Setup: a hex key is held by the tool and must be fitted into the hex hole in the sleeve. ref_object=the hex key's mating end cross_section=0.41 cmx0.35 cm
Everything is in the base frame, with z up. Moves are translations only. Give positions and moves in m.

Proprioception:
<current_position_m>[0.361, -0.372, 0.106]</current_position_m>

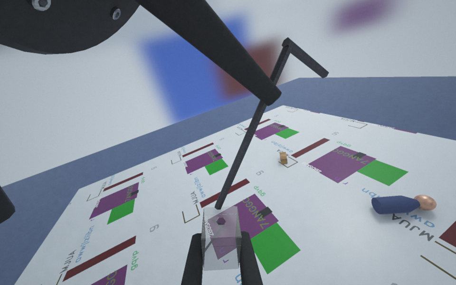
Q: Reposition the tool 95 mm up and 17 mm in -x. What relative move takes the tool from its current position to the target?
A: [-0.017, 0.000, 0.095]
